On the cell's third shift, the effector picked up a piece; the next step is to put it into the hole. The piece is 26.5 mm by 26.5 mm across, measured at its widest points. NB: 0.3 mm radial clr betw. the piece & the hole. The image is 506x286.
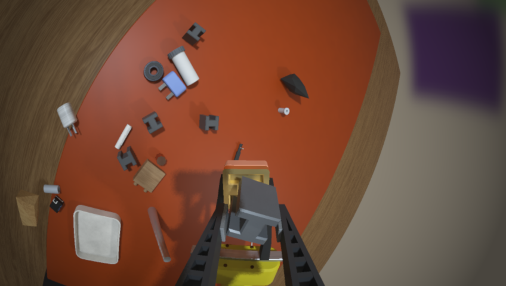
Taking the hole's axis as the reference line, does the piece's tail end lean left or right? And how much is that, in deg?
1.4 degrees left
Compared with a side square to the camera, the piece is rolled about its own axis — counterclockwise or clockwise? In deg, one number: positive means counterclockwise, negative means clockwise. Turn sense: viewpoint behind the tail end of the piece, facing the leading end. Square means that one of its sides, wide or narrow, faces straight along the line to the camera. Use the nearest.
-21.5
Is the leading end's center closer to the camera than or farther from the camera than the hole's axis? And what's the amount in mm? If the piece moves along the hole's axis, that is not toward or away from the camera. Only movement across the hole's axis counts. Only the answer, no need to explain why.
3.2 mm closer
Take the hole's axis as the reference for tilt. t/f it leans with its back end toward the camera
false
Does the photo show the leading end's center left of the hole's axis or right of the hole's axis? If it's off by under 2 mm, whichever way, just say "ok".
Right
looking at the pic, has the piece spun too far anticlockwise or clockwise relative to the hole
clockwise
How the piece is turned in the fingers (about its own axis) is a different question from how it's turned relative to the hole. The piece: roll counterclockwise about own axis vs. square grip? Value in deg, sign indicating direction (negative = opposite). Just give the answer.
-21.1
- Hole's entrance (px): (245, 190)
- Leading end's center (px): (252, 194)
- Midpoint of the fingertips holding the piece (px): (251, 210)
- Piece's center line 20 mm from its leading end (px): (252, 211)
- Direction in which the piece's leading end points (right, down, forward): [0.00, -0.37, 0.93]
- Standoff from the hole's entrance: 12.8 mm
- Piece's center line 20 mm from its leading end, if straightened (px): (253, 207)
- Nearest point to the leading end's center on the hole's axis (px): (245, 197)
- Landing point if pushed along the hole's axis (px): (252, 186)
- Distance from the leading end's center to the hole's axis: 6.2 mm
